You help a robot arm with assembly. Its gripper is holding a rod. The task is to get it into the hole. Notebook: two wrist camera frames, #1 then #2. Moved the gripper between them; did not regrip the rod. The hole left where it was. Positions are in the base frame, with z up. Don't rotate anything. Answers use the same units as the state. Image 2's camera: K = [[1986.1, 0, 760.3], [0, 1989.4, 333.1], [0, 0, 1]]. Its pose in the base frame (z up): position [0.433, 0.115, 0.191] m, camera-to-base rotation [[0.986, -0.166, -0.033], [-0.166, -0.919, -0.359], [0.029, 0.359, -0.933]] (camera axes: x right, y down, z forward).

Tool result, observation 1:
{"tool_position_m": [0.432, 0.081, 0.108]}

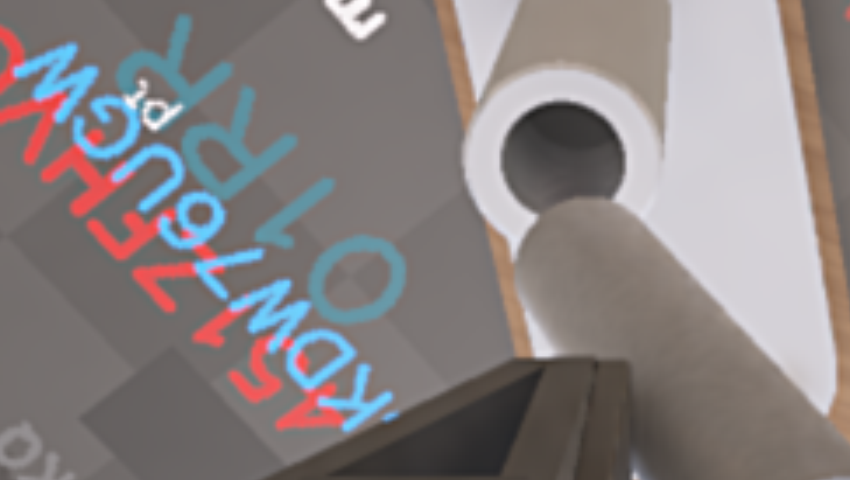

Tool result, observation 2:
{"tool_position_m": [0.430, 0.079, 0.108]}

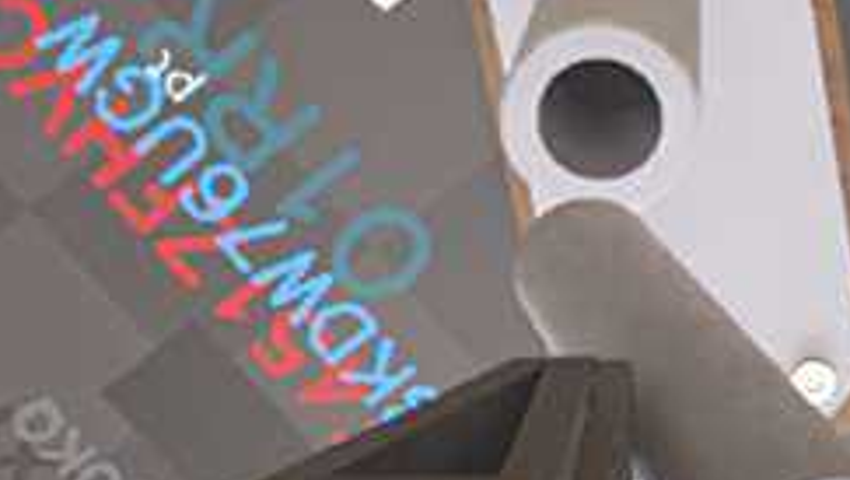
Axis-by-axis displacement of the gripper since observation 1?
[-0.002, -0.002, 0.000]
